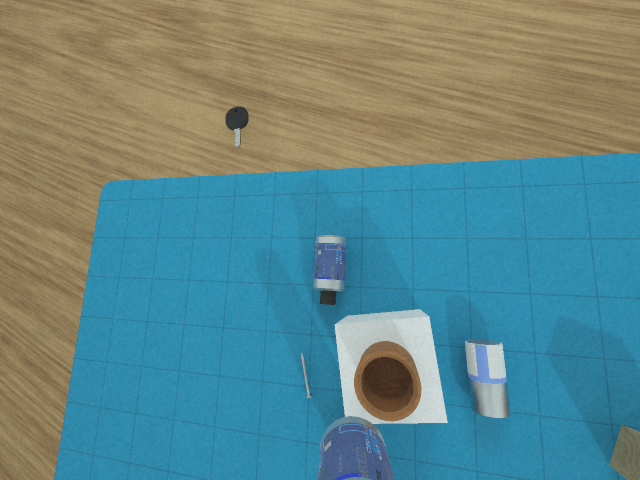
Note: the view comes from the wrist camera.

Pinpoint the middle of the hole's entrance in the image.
[386, 385]
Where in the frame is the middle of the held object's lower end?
[352, 447]
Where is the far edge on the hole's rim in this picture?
[382, 412]
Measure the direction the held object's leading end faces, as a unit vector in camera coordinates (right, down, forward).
[0.06, 0.08, 0.99]
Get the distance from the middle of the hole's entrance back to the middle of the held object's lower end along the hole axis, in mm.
41
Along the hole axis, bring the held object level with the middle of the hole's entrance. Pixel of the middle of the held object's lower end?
[361, 410]
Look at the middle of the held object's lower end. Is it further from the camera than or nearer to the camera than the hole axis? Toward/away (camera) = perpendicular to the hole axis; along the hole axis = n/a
further
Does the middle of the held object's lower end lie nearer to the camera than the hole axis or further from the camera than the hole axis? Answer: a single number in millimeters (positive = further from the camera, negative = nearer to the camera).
17
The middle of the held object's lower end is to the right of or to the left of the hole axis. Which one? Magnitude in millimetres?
12 mm left
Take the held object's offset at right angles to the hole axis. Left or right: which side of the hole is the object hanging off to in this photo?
left
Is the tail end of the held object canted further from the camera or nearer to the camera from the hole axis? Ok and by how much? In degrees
3° further
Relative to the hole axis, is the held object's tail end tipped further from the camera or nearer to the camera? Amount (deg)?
3° further
